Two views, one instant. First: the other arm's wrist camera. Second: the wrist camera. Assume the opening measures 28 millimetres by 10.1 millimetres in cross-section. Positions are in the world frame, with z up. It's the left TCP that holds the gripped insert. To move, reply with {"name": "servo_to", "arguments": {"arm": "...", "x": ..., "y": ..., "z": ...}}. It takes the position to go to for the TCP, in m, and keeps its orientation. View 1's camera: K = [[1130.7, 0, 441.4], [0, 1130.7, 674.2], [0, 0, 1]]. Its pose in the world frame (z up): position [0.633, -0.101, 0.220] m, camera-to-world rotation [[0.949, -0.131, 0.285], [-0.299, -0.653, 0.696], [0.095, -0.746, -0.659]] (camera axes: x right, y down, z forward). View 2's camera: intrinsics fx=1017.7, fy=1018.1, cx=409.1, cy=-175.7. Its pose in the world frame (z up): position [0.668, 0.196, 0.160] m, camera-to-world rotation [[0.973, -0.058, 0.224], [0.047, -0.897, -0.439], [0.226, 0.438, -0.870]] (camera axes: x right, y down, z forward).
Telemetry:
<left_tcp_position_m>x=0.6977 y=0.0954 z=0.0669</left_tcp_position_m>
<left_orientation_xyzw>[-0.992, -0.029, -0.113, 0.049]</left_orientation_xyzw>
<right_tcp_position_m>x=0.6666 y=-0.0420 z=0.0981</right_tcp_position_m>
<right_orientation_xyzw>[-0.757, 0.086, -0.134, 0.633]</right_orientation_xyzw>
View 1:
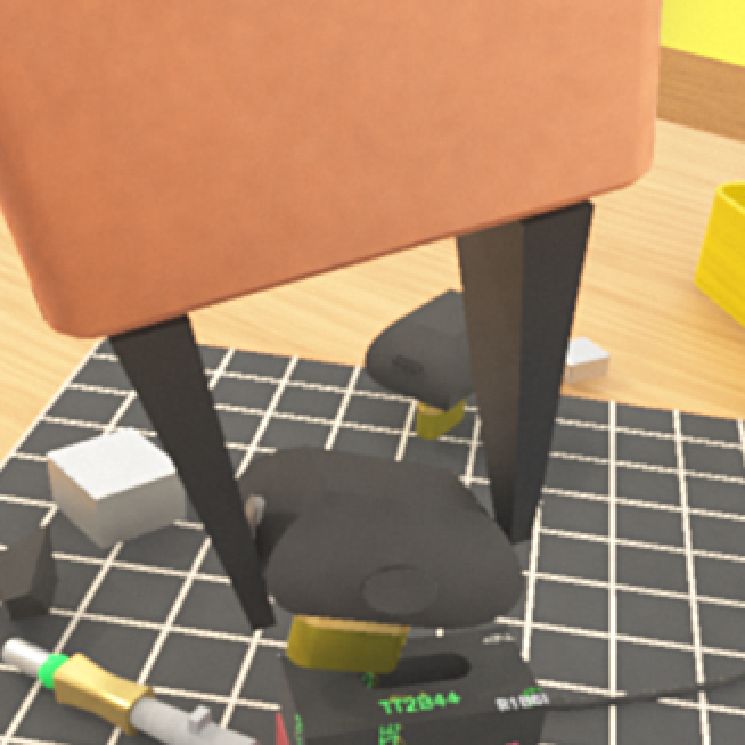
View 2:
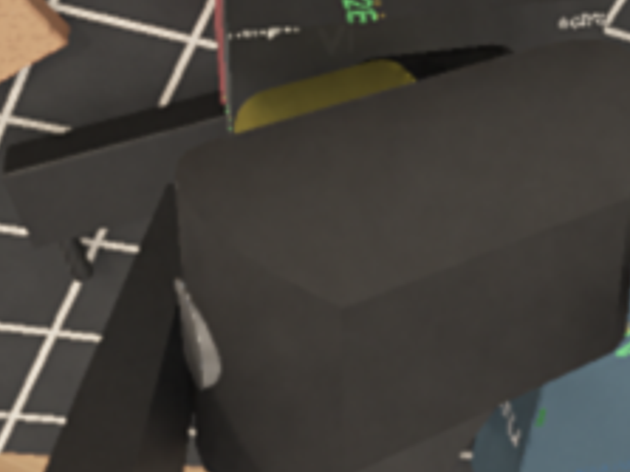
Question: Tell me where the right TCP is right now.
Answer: x=0.6666 y=-0.0420 z=0.0981

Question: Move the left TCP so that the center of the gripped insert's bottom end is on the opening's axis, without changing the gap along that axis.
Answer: {"name": "servo_to", "arguments": {"arm": "left", "x": 0.7158, "y": 0.0935, "z": 0.0669}}

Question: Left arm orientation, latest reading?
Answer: [-0.992, -0.029, -0.113, 0.049]
